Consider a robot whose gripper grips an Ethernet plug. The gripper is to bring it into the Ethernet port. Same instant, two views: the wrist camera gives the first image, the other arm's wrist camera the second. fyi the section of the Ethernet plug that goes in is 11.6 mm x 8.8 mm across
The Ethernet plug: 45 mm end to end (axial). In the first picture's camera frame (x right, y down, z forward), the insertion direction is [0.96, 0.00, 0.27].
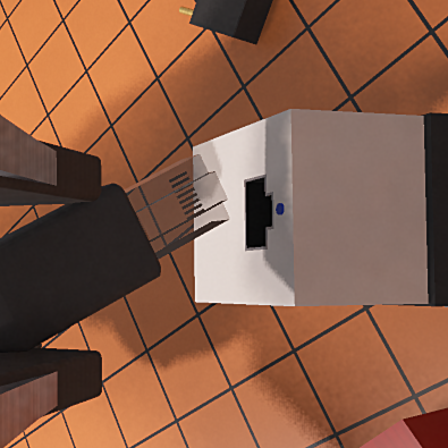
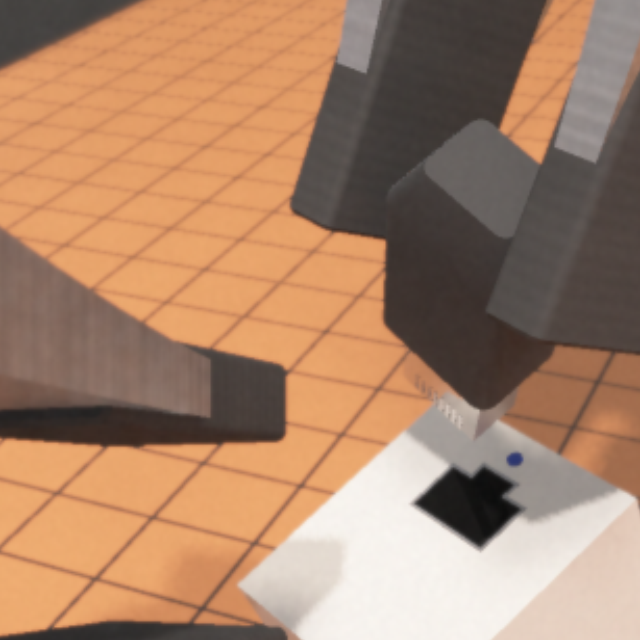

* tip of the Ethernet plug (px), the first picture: (206, 188)
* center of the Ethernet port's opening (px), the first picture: (255, 213)
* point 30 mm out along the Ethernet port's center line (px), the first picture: (92, 211)
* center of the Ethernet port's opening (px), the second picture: (466, 506)
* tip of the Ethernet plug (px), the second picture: (457, 391)
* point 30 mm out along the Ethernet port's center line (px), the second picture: (390, 335)
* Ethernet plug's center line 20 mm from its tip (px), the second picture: (470, 312)
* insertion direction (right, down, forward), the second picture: [0.39, 0.60, 0.70]
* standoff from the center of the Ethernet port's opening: 13 mm
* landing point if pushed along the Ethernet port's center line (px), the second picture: (485, 458)
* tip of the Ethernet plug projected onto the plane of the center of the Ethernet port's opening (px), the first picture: (275, 189)
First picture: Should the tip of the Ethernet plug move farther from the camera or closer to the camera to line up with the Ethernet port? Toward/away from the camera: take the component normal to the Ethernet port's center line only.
farther
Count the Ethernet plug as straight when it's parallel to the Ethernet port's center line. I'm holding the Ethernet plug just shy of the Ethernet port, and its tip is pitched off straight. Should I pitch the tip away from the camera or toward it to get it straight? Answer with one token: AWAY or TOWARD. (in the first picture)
TOWARD
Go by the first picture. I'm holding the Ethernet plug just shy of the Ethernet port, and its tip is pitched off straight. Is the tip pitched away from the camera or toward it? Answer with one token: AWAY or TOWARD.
AWAY
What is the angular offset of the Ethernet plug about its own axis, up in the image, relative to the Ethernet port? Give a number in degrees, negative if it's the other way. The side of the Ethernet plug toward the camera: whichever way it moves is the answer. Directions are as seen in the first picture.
-2
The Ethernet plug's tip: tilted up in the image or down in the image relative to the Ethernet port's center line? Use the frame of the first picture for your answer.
up
